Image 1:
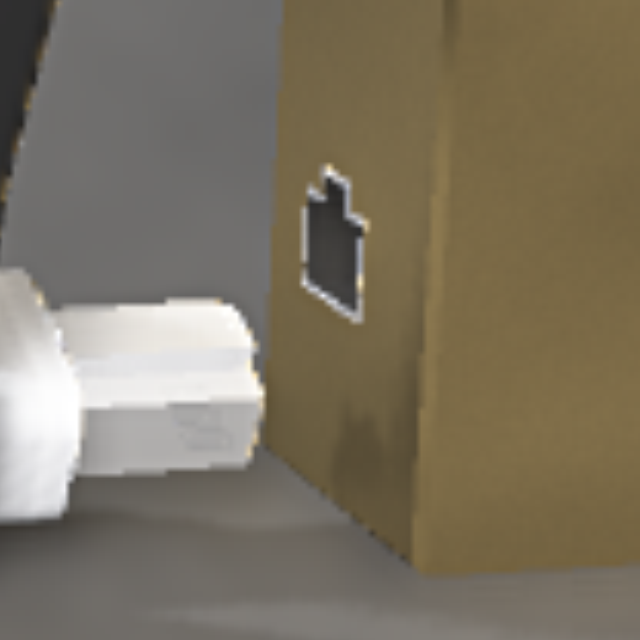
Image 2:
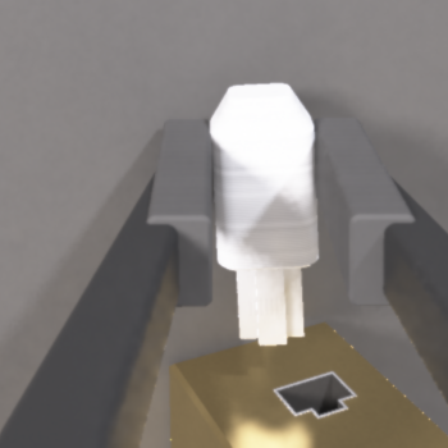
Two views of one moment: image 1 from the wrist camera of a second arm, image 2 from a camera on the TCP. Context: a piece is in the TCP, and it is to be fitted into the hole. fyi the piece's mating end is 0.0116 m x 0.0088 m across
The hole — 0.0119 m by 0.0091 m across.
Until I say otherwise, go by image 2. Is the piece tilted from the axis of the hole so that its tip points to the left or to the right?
Right
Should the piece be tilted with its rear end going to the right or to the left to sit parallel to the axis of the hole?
Right
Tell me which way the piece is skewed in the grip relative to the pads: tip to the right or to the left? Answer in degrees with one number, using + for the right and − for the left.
2
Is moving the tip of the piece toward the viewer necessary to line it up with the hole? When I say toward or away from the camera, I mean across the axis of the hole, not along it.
Yes
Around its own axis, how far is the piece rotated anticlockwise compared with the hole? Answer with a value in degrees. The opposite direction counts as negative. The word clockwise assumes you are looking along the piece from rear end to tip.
-25
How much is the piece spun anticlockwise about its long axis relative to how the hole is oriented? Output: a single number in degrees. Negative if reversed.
-25
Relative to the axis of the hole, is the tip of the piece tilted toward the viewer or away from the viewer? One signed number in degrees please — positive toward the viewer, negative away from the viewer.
-1
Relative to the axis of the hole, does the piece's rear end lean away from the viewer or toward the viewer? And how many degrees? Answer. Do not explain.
1° toward
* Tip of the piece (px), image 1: (233, 382)
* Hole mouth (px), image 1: (333, 253)
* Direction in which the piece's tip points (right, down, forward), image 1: [0.96, -0.08, 0.27]
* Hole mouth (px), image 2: (314, 392)
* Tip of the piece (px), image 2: (270, 327)
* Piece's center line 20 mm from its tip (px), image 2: (266, 226)
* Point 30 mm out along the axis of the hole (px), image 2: (315, 234)
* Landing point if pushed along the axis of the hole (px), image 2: (270, 372)
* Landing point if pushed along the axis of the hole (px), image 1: (346, 376)
